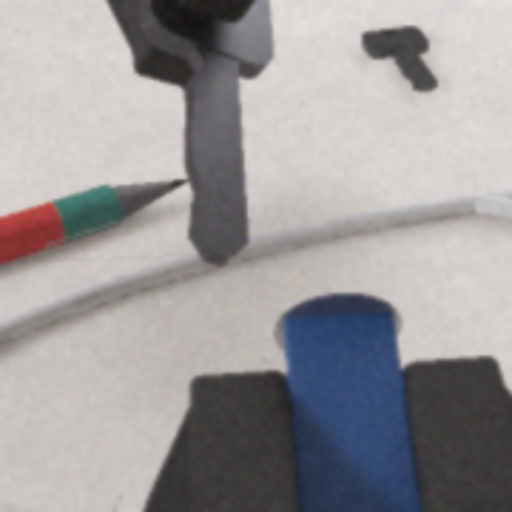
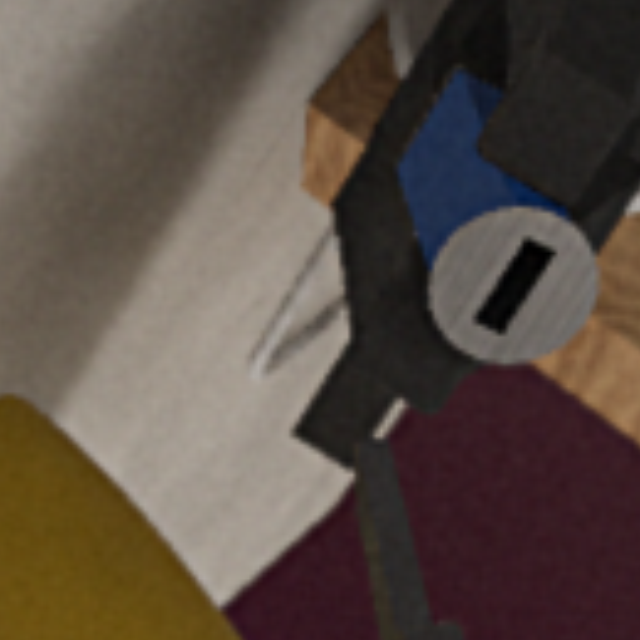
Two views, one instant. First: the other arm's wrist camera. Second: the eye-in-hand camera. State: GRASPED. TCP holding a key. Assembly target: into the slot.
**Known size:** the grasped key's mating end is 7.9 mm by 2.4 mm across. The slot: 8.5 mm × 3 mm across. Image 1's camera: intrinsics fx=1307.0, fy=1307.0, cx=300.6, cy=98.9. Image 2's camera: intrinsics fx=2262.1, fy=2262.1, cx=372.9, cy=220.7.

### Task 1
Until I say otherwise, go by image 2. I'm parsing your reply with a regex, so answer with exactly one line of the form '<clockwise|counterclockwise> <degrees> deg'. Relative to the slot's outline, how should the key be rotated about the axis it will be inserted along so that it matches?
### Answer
clockwise 32 deg
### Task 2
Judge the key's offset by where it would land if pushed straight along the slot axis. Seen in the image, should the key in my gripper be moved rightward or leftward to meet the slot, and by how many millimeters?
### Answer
Rightward, 15 mm
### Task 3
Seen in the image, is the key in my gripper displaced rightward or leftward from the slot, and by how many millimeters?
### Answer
Leftward, 15 mm
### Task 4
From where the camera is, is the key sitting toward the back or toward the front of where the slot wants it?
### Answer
back
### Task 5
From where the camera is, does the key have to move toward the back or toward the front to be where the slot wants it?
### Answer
front
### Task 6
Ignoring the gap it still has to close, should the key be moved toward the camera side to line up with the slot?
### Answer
Yes
